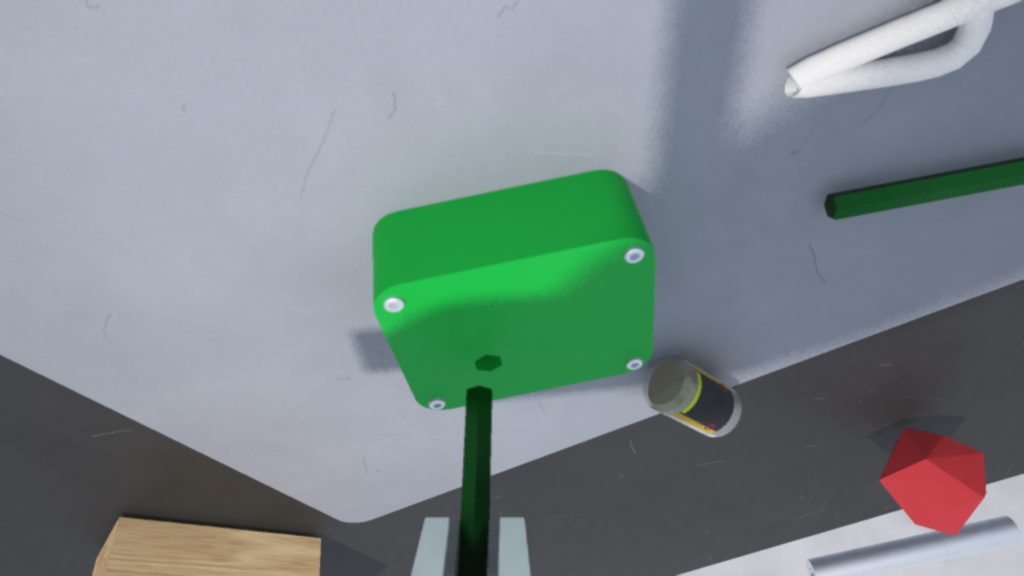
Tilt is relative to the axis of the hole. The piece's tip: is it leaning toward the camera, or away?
toward

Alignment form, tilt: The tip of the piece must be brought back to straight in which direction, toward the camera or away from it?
The tip must be brought back 3° away from the camera.

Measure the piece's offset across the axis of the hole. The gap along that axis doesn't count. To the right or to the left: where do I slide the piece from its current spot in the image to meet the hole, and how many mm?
To the right, 3 mm

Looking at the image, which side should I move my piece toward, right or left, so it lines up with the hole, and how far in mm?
Right, 3 mm

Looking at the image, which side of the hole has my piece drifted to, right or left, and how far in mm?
Left, 3 mm

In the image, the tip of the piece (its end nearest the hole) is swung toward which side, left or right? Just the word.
right

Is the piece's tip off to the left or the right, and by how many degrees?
The right, 9°

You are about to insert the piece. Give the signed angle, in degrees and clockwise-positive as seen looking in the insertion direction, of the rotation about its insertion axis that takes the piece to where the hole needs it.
-8°

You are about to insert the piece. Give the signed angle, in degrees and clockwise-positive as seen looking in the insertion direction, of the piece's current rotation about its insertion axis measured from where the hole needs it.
+8°

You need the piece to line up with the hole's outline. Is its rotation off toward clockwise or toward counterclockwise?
It's off toward clockwise.

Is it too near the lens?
No
